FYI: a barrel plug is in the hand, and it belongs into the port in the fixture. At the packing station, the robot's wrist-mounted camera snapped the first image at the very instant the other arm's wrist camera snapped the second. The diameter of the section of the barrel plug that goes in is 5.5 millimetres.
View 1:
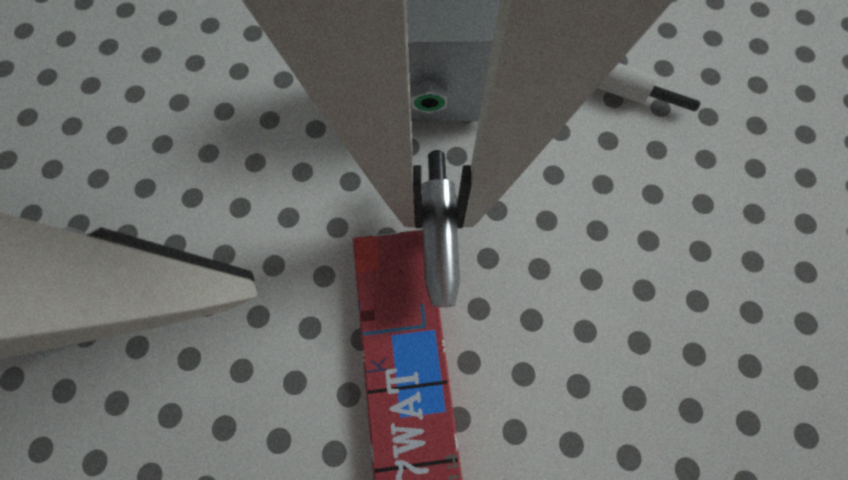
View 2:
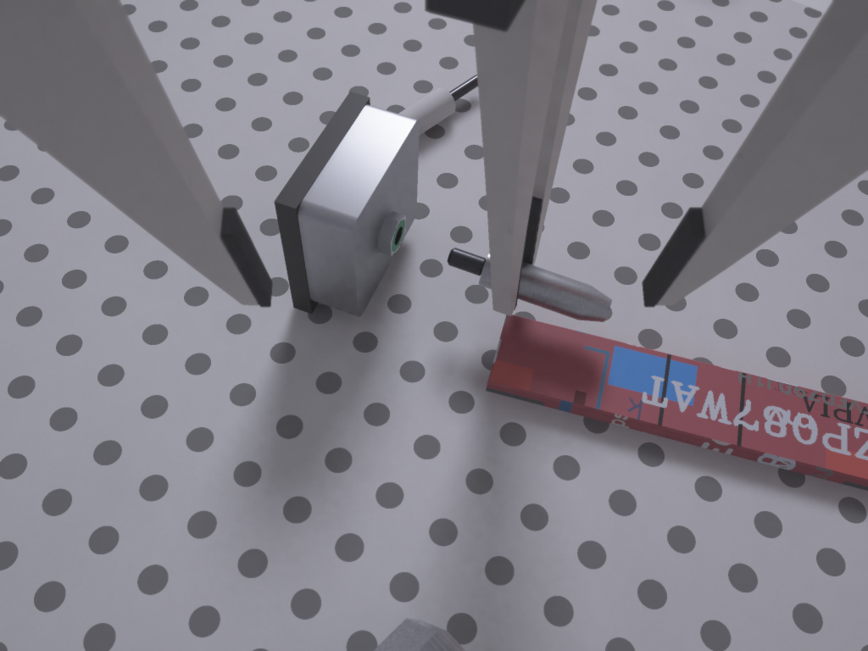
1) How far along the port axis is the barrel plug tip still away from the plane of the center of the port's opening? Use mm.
15 mm
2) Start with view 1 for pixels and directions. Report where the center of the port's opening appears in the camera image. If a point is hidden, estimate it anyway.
(429, 102)
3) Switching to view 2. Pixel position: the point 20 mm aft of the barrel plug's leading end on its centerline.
(514, 278)
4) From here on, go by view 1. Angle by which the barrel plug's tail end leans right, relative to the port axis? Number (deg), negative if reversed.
1.0
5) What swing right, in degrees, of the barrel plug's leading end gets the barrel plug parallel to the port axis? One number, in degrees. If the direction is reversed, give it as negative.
1.0
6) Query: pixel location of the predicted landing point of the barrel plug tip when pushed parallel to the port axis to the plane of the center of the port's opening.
(435, 109)
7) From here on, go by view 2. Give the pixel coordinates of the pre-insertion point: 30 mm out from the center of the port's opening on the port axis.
(495, 268)
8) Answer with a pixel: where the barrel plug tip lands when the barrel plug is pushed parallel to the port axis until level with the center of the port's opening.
(400, 239)
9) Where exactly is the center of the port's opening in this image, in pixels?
(398, 235)
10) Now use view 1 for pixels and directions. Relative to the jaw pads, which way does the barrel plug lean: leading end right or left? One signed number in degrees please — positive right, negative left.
-2.1
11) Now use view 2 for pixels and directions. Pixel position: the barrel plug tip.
(449, 255)
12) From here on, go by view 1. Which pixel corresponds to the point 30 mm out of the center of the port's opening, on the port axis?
(431, 191)
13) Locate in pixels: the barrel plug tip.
(436, 152)
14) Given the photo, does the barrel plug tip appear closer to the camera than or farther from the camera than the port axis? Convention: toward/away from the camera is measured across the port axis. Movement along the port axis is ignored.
Farther
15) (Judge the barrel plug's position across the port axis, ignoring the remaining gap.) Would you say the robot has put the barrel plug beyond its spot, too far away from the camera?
Yes
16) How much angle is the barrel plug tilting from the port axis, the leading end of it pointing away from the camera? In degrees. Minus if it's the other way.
-2.7
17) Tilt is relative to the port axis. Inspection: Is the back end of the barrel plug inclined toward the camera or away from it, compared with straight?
The back end is inclined 2.7° away from the camera.
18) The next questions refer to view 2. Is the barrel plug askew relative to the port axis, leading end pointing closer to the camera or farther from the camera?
Closer
